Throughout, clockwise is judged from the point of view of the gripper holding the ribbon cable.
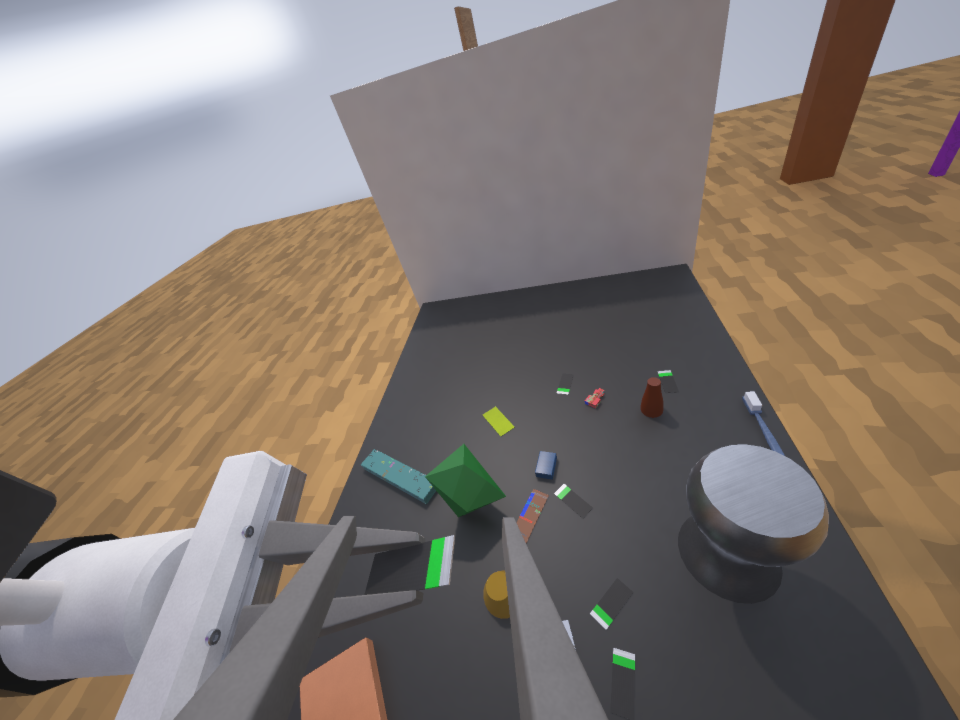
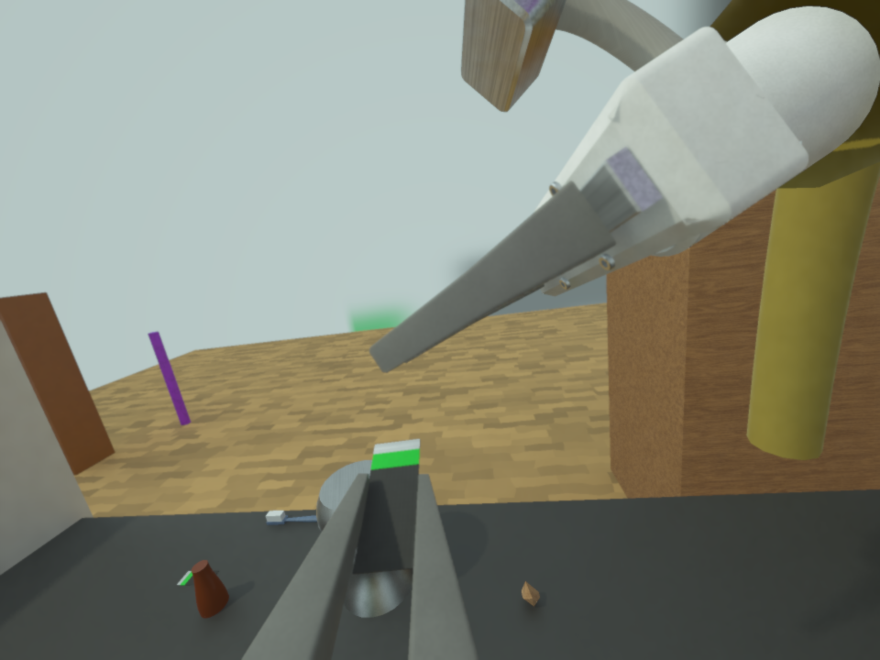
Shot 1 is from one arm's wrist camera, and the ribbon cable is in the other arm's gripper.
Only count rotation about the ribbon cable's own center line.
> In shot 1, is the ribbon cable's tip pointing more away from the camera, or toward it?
toward
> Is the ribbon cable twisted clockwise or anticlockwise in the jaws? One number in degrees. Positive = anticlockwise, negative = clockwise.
12
